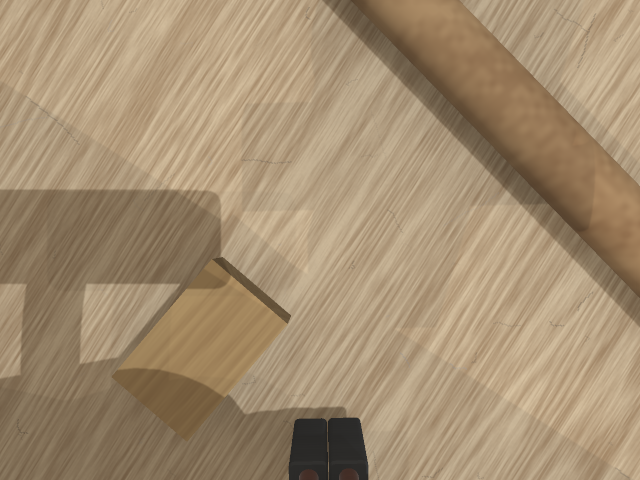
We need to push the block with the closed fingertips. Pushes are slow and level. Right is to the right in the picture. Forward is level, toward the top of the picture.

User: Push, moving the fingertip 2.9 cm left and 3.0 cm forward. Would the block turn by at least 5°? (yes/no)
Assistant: yes
